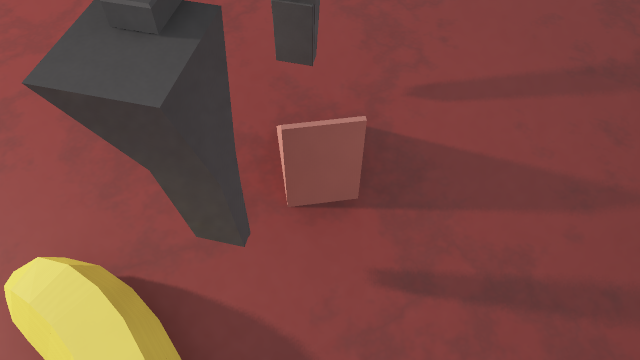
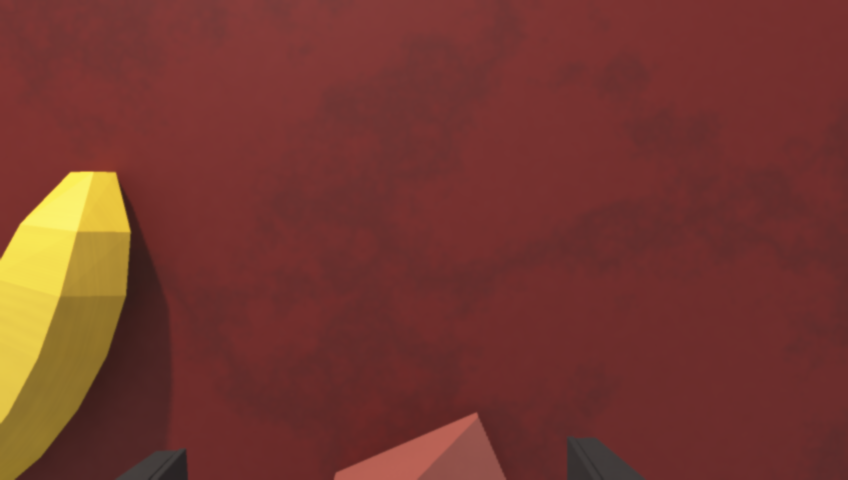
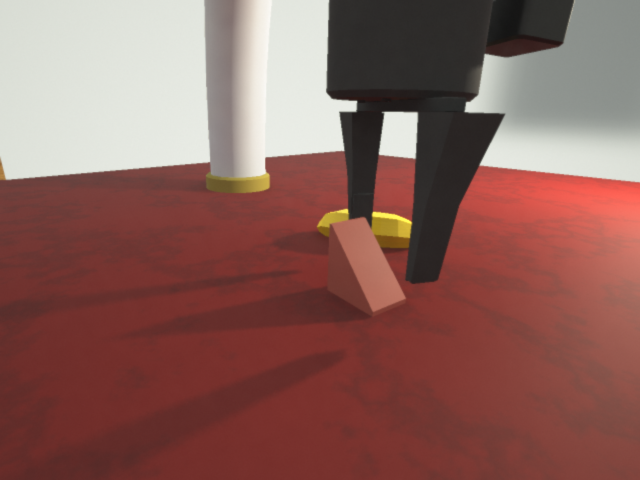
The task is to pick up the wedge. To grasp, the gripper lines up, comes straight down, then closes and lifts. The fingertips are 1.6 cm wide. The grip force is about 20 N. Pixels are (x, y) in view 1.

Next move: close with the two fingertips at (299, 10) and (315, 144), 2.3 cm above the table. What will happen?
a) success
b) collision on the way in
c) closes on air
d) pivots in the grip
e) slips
b
